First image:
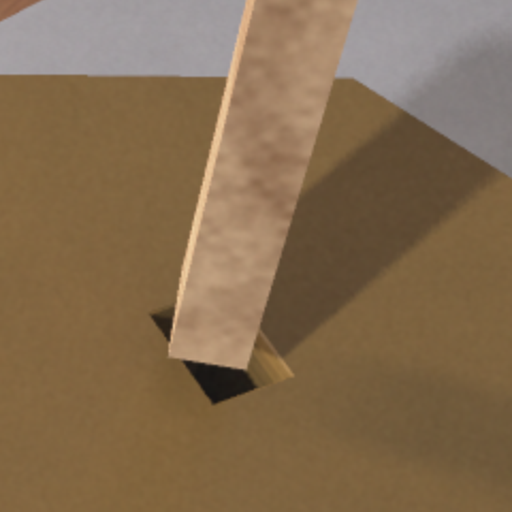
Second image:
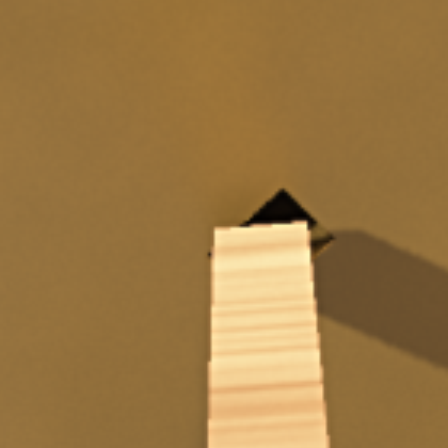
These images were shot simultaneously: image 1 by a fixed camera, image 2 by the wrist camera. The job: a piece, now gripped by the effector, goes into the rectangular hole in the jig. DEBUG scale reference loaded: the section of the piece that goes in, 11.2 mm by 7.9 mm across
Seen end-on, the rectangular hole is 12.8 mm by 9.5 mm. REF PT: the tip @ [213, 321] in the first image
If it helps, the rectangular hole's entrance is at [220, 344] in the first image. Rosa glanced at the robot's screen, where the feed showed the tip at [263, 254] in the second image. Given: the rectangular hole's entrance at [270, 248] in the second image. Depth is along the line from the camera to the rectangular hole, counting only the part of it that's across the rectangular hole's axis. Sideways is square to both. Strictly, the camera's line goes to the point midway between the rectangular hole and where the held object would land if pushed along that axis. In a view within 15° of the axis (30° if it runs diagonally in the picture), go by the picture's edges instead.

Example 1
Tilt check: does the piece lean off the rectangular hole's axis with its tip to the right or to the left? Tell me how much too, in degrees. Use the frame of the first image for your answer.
3° right
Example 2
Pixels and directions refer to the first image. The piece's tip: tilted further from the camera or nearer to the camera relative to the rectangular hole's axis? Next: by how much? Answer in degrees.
5° further
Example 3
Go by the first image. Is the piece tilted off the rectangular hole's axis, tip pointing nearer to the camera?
No
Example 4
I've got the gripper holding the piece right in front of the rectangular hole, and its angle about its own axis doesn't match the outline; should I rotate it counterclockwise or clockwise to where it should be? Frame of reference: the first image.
Rotate it 38° counterclockwise.
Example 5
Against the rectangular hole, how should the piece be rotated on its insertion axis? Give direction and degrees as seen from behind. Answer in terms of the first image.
Anticlockwise 38°
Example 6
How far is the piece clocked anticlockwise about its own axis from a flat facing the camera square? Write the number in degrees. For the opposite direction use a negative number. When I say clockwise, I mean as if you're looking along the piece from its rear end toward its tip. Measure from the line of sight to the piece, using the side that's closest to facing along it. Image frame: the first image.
5
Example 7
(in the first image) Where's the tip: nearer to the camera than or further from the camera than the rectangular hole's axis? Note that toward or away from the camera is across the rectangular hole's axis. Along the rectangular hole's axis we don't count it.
Nearer
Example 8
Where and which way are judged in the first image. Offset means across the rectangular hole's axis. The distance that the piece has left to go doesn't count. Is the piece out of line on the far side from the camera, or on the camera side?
On the camera side, 1.5 mm.
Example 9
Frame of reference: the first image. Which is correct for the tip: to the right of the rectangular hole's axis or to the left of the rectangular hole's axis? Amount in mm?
1.5 mm left
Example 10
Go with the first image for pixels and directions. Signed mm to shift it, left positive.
-1.5 mm
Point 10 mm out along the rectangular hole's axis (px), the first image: [244, 280]
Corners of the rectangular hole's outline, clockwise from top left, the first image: [151, 313], [227, 287], [291, 374], [213, 403]
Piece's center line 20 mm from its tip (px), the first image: [247, 194]
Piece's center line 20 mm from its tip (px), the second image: [265, 334]
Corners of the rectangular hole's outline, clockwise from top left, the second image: [207, 256], [283, 189], [333, 240], [258, 303]
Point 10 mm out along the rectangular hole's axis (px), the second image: [278, 289]
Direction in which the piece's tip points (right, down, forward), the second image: [-0.03, -0.62, 0.79]
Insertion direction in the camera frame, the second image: [-0.11, -0.66, 0.74]
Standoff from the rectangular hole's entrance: 4.5 mm
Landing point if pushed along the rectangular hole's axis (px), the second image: [259, 236]
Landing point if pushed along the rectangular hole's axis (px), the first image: [202, 349]
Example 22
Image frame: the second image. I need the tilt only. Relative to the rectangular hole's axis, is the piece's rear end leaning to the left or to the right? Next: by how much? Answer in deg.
4° left
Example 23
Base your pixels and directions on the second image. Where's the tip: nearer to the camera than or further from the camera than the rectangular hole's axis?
Nearer
